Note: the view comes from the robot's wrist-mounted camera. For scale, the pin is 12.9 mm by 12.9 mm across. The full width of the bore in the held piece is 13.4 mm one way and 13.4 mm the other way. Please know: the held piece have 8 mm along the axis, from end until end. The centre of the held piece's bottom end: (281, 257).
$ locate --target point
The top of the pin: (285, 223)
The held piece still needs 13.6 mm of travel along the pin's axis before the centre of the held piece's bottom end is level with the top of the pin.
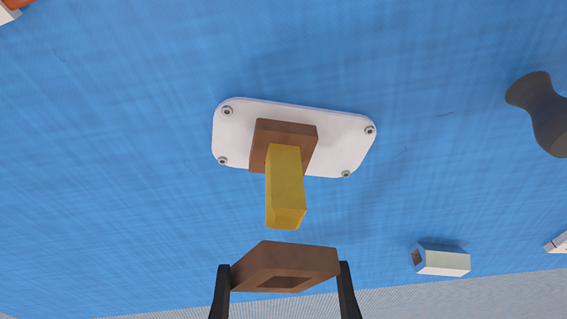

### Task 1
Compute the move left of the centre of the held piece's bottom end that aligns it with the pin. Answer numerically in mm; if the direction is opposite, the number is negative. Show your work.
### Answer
Leading end at (281, 257), pin at (285, 223)
Gap along the axis ≈ 13.6 mm
Pushed straight on, it lands at (280, 221)
Its miss has a component of 5.6 px left
Scale that way ≈ 2.76 px/mm
Offset = 5.6 / 2.76 = 2.0 mm
Answer: -2.0
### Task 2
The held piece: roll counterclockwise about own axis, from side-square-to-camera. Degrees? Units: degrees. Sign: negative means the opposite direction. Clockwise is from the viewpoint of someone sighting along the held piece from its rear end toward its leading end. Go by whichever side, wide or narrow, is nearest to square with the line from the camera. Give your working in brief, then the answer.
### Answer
Across its leading end, its midline runs from (243, 254) to (315, 260)
Square to the camera, that would run from (241, 261) to (321, 253)
So it's rolled about 30° clockwise
Answer: -30
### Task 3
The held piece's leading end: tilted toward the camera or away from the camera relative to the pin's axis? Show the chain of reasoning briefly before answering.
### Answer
If it were straight, the held piece would be seen about 65° from end-on
It's seen about 73° from end-on
Its rear end leans 73 - 65 = 8° away from the camera, so its leading end points toward the camera
Answer: toward
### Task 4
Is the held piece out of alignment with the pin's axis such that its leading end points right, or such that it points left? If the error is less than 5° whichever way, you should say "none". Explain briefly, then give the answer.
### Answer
Leading end at (281, 257)
10 mm back along its center line: (284, 289)
If it were straight, that would be at (282, 288)
The difference has a component of 1.3 px right
At about 3.24 px/mm, that's 1.3 / 3.24 = 0.4 mm
Its rear end leans asin(0.4 / 10) = 2° that way, so its leading end points left
Answer: none
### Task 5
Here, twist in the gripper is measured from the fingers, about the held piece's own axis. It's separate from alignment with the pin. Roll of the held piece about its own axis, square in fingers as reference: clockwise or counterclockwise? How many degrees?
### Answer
clockwise, 29°
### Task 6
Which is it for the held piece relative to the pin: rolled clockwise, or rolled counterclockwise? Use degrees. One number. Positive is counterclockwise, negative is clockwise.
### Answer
-16
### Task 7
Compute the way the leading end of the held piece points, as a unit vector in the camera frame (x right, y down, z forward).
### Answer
[-0.09, -0.81, 0.57]
